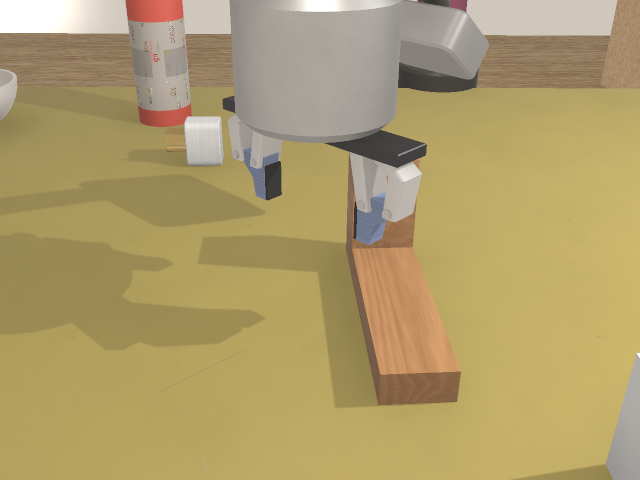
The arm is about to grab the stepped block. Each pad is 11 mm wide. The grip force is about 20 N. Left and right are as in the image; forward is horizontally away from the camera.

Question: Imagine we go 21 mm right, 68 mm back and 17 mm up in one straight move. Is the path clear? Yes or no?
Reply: Yes
